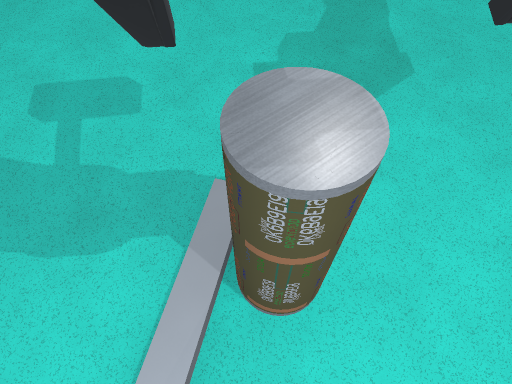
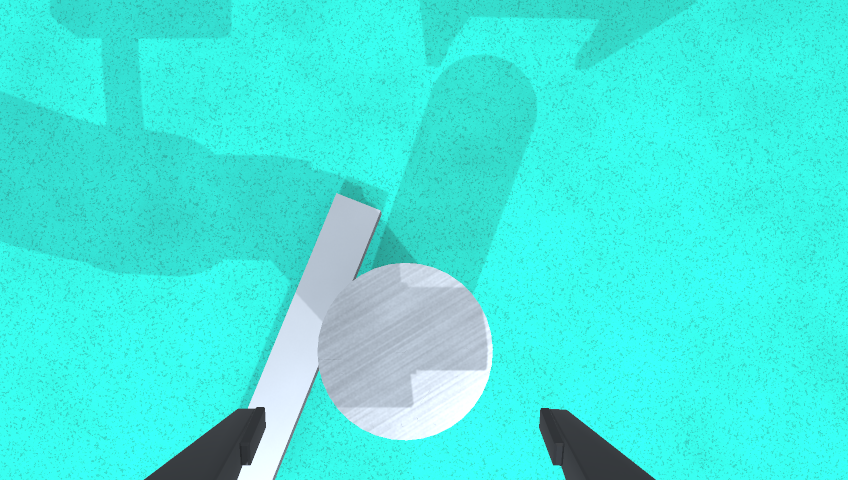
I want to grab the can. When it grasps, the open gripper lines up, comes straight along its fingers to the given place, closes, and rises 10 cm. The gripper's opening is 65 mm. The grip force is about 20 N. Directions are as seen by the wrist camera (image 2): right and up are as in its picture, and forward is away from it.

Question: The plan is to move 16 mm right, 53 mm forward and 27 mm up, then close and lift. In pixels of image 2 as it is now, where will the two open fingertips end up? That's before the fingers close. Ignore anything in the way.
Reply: (355, 286) and (557, 288)

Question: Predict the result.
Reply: A finger hits the can on the way in.
